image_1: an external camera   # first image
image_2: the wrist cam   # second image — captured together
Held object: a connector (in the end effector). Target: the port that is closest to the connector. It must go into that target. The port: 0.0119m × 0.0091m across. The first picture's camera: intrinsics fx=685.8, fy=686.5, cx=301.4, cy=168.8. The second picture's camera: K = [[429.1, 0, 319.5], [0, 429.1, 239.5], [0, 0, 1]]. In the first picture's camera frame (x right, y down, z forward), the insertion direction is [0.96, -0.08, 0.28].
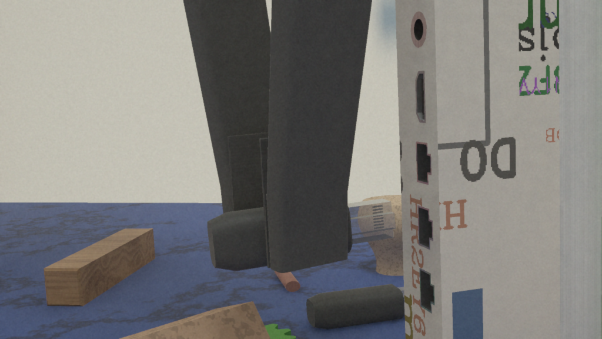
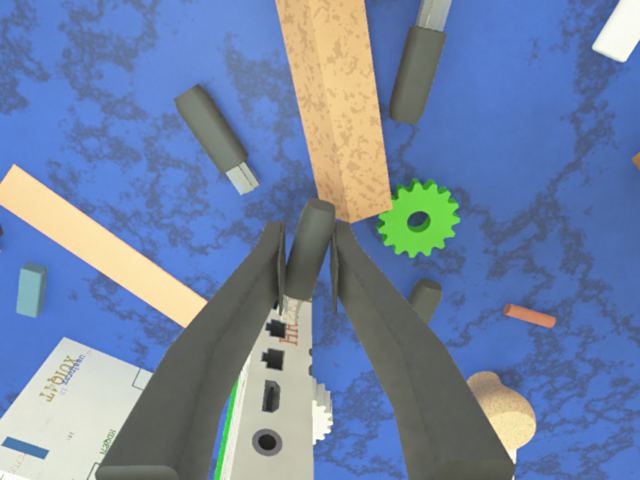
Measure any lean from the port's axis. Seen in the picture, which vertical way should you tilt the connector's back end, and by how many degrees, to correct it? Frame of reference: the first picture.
Up, 2.3°
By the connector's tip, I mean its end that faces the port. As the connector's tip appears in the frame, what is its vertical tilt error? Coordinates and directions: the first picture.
Tip tilted up
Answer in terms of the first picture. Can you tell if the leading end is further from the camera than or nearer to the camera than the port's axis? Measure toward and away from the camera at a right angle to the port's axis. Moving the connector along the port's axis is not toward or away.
Further
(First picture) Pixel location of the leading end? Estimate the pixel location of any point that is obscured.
[388, 217]
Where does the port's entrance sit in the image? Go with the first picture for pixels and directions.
[423, 227]
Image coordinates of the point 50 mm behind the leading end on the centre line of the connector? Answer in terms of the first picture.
[233, 240]
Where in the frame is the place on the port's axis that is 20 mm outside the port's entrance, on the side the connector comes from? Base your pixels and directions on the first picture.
[365, 233]
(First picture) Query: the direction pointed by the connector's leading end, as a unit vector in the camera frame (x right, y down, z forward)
[0.96, -0.12, 0.26]
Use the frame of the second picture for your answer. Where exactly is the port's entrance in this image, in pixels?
[278, 328]
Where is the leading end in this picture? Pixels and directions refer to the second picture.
[288, 316]
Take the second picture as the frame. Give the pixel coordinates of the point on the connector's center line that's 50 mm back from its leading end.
[317, 219]
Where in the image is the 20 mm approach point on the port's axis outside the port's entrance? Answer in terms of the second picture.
[287, 295]
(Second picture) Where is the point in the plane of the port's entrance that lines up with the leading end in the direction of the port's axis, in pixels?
[282, 334]
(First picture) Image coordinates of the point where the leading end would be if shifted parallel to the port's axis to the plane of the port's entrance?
[420, 214]
